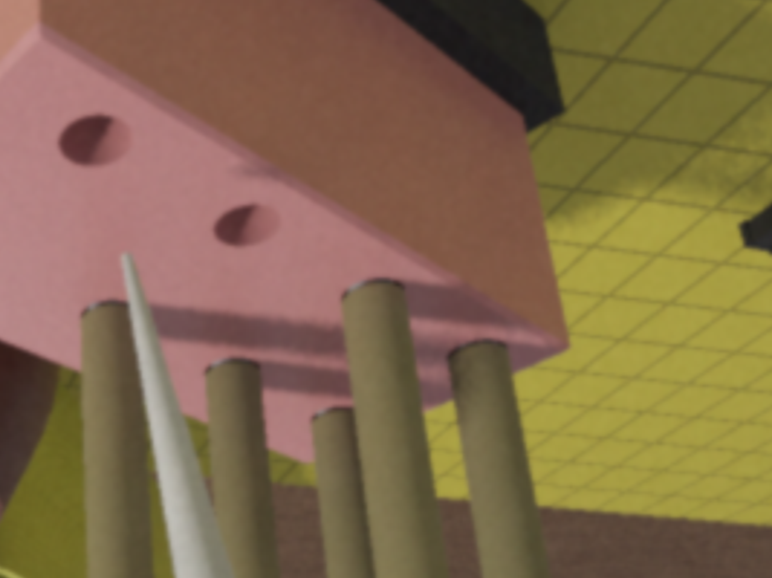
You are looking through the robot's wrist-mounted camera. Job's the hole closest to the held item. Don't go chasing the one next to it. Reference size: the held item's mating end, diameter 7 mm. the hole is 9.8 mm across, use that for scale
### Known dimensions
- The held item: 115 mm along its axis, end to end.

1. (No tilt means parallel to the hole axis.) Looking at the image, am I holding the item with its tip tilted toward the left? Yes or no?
Yes
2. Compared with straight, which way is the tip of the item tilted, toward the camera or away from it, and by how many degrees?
Toward the camera, 3°
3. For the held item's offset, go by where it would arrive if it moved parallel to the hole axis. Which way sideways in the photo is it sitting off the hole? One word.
right
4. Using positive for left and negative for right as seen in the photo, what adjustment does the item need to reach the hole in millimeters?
+3.4 mm
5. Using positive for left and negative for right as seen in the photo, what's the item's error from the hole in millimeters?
-3.4 mm
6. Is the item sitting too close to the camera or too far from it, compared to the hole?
Too far
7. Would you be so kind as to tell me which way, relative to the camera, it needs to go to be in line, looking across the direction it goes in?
Toward the camera
